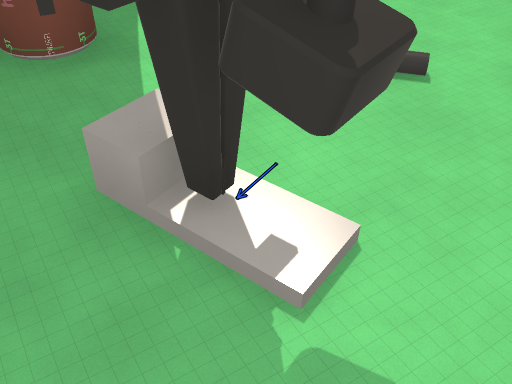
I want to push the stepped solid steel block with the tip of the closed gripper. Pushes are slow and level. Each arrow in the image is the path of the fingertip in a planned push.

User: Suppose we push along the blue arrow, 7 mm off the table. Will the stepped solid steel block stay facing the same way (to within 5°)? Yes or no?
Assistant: No
